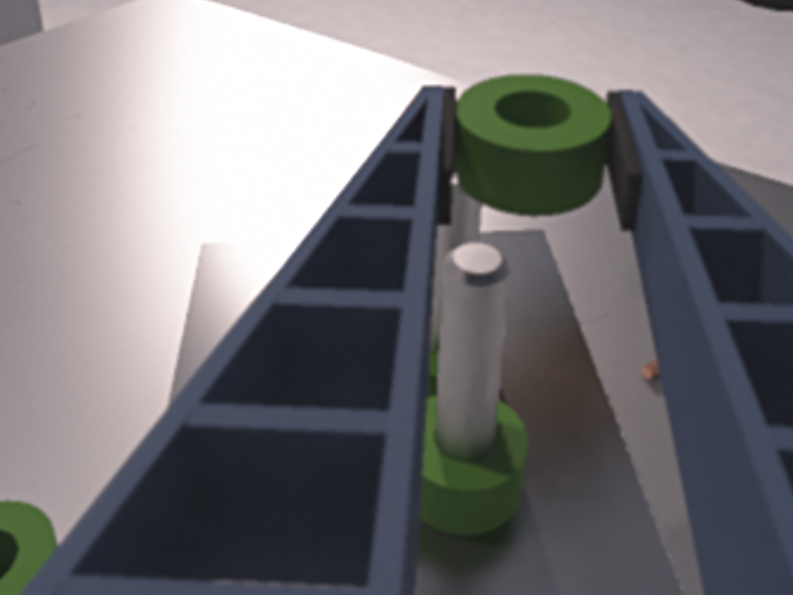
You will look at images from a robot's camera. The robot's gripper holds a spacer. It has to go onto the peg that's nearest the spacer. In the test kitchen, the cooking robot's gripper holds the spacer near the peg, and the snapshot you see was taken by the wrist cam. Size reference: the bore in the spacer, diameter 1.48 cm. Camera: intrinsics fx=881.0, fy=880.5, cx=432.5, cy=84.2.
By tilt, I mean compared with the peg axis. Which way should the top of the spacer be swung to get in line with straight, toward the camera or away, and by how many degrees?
Away from the camera, 2°

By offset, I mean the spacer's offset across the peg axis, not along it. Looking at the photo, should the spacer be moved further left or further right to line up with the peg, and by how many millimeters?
Further left, 9.0 mm
